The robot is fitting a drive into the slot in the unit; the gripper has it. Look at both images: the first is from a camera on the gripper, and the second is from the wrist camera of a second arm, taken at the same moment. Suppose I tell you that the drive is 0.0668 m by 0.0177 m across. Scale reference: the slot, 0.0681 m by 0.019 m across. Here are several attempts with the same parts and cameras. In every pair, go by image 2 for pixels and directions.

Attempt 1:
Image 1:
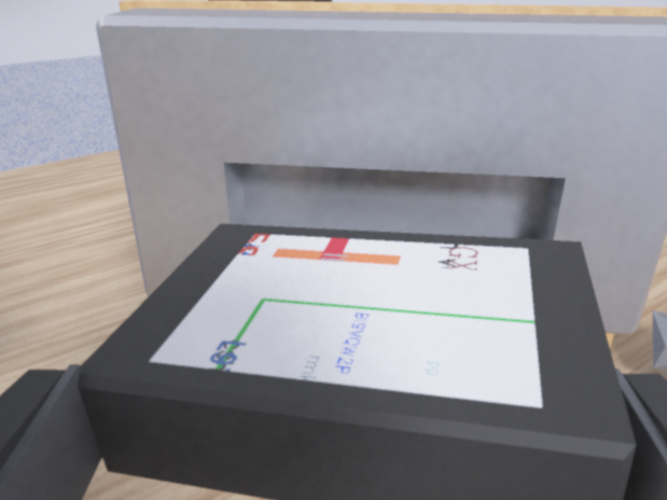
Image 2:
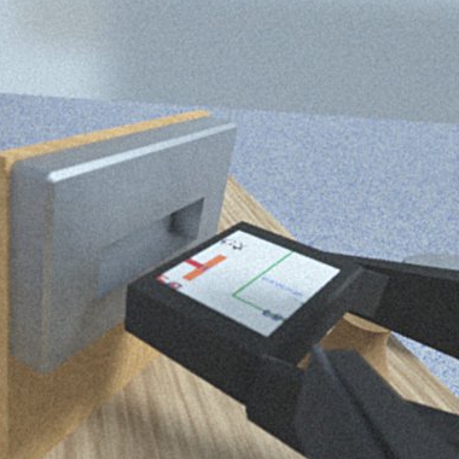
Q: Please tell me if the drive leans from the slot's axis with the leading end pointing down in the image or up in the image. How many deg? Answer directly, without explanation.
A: Up, 3°
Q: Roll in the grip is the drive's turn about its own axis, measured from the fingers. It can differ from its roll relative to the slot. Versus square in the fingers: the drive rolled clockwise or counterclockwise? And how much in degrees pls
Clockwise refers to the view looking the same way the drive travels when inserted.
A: Counterclockwise, 4°
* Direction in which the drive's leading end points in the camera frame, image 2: [-0.72, -0.35, 0.60]

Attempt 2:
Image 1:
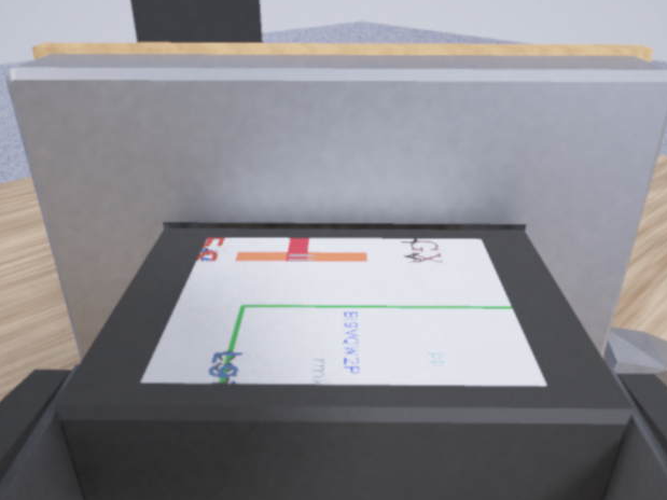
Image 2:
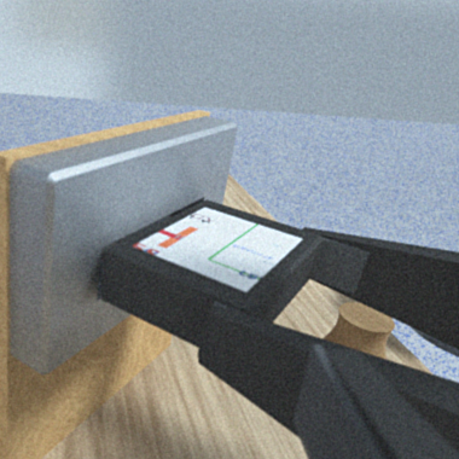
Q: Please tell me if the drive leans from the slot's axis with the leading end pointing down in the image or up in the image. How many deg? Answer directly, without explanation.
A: 0°
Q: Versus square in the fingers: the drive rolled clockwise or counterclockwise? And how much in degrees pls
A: 0°
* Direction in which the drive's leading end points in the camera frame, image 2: [-0.79, -0.32, 0.52]

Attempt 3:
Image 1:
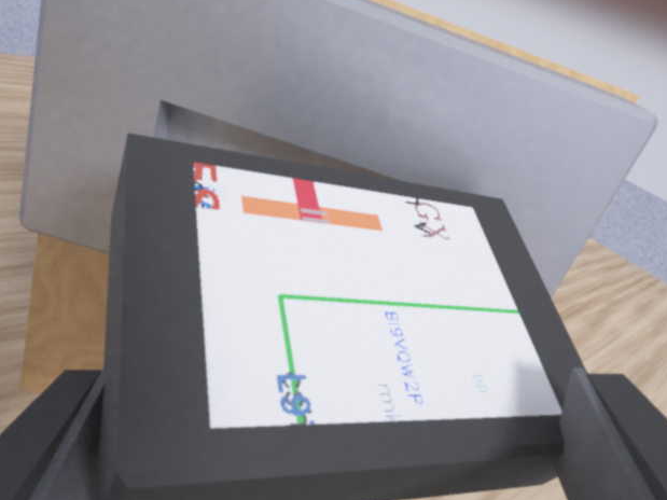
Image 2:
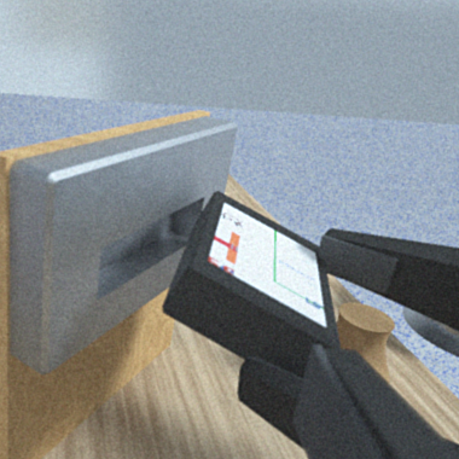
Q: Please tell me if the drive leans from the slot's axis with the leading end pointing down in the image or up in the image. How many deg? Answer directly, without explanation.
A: Up, 9°
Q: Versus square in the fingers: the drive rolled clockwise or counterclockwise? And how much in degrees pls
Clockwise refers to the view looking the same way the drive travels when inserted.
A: Clockwise, 24°
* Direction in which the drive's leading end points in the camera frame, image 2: [-0.87, -0.49, 0.07]

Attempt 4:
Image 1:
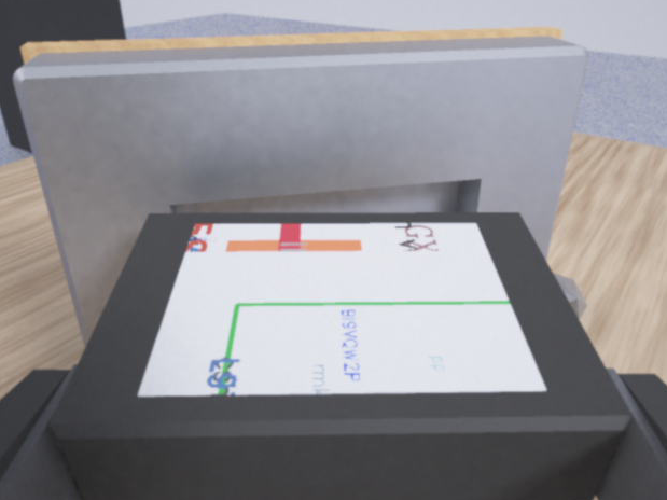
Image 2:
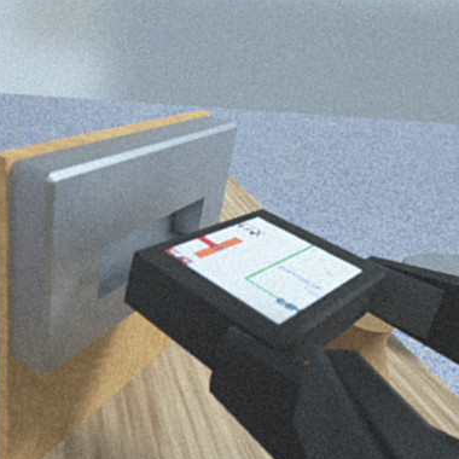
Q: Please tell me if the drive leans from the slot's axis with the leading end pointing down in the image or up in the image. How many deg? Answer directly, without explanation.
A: Up, 10°
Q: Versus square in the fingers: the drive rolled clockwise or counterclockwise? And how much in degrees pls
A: Clockwise, 1°
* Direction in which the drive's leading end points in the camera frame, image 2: [-0.66, -0.46, 0.60]

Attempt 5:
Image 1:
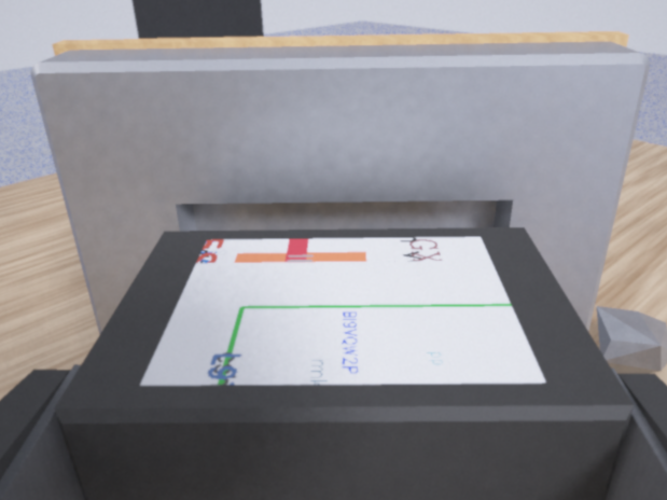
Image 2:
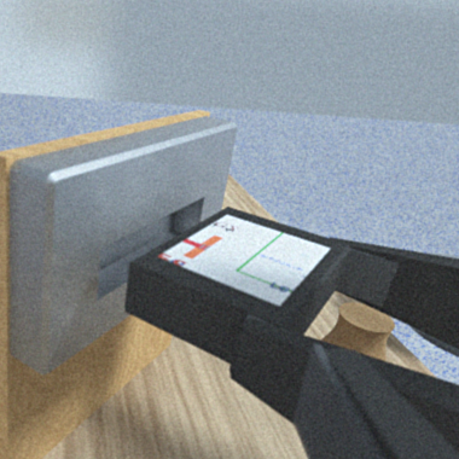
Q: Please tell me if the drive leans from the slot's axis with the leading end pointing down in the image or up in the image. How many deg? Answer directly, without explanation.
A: 0°
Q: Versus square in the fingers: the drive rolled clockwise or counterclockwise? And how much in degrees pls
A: Counterclockwise, 1°
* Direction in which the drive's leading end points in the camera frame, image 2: [-0.79, -0.32, 0.52]

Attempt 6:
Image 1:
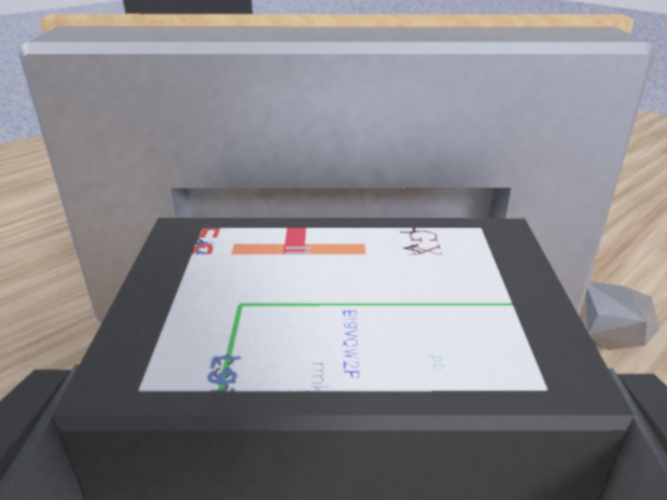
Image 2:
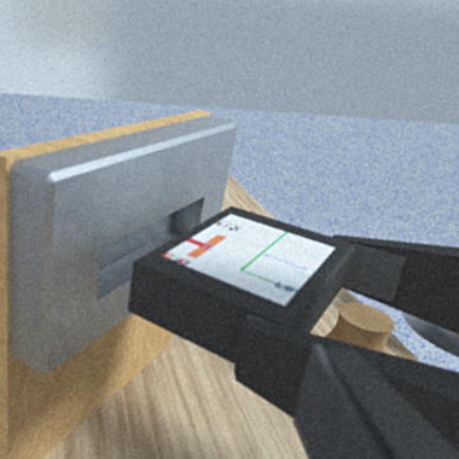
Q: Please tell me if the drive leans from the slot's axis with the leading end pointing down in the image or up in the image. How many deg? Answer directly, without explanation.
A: 0°
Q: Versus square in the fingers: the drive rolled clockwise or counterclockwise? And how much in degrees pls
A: 0°
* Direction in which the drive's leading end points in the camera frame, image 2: [-0.79, -0.32, 0.52]
